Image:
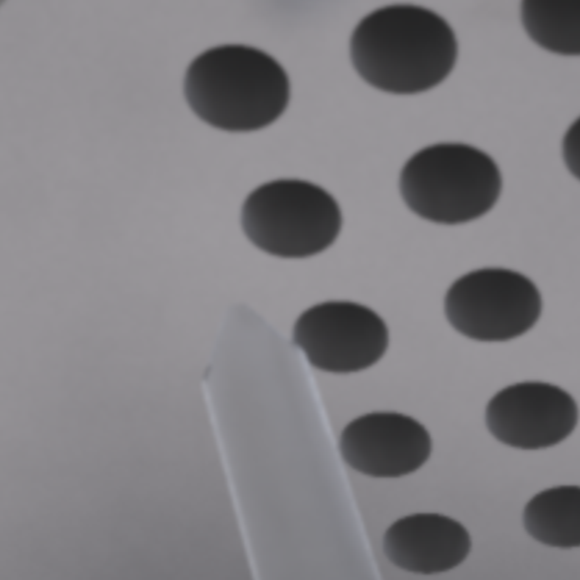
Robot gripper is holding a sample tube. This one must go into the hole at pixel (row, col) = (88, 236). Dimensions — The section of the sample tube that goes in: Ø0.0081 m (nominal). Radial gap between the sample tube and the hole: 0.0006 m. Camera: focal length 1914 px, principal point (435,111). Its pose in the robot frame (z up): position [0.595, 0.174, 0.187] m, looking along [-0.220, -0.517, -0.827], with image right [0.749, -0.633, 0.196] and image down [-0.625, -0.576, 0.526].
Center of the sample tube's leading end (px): (236,312)
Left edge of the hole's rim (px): (183,81)
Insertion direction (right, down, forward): [0.00, -0.58, 0.81]
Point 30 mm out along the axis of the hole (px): (202,321)
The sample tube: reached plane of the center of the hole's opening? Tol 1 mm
No
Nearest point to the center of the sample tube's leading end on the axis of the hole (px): (212,254)
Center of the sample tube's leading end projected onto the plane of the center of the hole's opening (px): (258,144)
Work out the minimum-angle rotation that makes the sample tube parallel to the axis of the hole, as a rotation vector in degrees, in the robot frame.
[-11, -12, -1]
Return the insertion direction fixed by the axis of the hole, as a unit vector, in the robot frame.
[0.19, -0.08, -0.98]
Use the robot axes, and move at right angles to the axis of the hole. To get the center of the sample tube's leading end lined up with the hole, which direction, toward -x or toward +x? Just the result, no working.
+x
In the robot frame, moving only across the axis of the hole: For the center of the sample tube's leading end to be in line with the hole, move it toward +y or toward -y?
+y
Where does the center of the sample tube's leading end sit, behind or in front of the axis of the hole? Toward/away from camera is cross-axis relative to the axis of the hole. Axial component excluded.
Behind
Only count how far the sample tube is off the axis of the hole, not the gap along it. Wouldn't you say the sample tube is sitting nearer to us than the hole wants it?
No
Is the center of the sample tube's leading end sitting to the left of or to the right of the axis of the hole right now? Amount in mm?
2.5 mm right
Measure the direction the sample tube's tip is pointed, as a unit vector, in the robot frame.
[-0.01, 0.12, -0.99]
